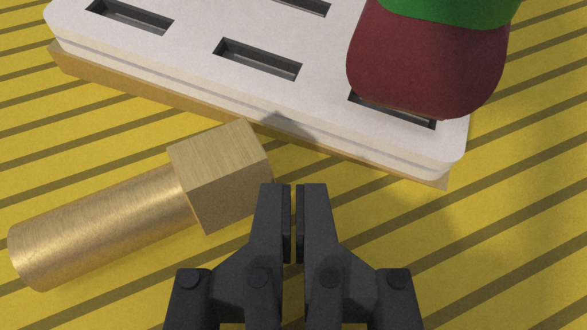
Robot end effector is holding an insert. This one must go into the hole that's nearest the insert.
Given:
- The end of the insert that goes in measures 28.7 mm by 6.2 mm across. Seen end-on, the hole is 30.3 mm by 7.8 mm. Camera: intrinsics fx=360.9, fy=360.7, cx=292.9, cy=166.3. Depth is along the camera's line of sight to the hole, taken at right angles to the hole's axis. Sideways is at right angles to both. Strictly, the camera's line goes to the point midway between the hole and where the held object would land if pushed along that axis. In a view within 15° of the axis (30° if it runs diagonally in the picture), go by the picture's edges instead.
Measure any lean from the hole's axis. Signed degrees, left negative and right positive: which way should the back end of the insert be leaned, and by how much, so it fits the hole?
+7.1°
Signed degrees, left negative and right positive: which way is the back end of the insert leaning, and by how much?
-7.1°
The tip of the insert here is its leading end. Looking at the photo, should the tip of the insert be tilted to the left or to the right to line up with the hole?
To the left.
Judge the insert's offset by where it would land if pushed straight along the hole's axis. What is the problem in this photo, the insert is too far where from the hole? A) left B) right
B
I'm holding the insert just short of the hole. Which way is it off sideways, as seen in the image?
Right.
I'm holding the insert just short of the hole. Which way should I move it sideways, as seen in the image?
Left.
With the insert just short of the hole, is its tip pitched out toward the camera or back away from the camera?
Back away from the camera
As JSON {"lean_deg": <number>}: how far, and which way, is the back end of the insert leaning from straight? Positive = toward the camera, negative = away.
{"lean_deg": 5.3}
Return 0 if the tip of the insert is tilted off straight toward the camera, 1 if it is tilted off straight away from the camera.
1
